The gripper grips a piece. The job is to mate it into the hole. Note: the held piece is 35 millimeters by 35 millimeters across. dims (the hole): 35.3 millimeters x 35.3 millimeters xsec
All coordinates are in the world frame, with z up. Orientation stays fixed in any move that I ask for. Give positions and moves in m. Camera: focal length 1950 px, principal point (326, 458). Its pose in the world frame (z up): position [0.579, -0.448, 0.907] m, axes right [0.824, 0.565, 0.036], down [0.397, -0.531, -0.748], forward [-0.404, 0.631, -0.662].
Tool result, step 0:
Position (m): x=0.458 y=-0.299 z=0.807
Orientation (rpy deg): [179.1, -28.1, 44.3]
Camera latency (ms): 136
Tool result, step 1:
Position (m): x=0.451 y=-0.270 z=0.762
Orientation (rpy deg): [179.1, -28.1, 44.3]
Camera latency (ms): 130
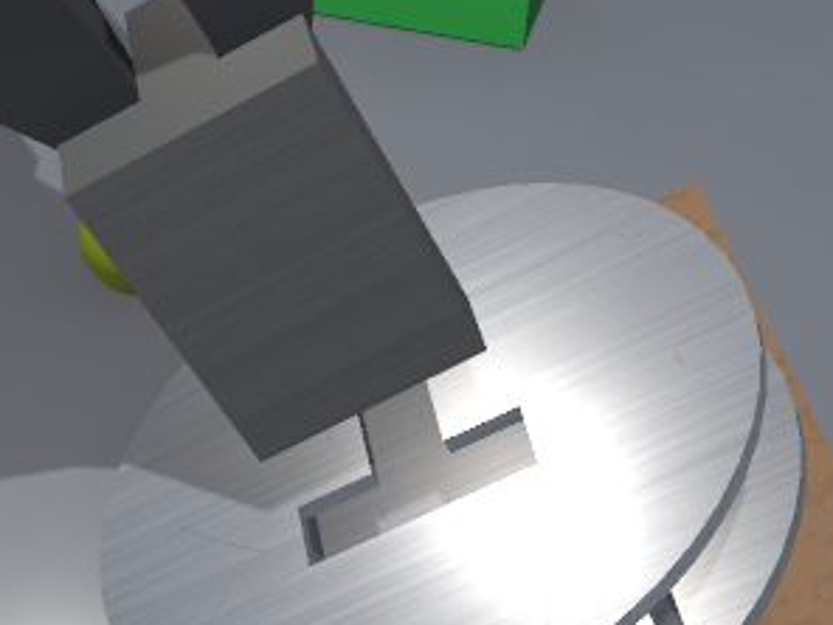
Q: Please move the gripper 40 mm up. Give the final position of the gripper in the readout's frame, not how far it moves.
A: x=0.451 y=-0.270 z=0.802
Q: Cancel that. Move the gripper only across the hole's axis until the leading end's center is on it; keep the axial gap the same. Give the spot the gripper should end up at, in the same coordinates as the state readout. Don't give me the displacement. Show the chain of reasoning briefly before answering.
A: Now at x=0.451 y=-0.270 z=0.762
Move by x=0.005 y=-0.006 z=0.000
x: 0.451 + 0.005 = 0.456
y: -0.270 - 0.006 = -0.276
z: 0.762 + 0.000 = 0.762
Final answer: x=0.456 y=-0.276 z=0.762
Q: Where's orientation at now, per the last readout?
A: [179.1, -28.1, 44.3]
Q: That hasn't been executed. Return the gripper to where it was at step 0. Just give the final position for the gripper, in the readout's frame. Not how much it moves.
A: x=0.458 y=-0.299 z=0.807
